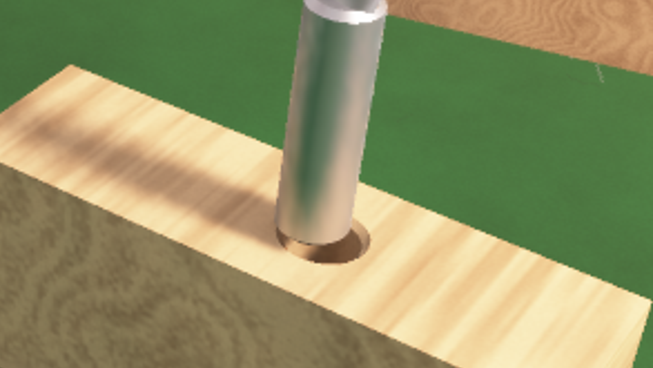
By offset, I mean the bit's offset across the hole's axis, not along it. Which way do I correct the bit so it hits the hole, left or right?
right

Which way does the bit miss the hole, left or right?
left

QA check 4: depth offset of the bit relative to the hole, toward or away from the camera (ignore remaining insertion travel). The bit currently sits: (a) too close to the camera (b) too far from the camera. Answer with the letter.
a

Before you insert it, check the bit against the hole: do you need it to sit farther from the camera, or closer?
Farther

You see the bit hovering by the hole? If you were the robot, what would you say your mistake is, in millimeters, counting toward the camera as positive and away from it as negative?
+1.3 mm
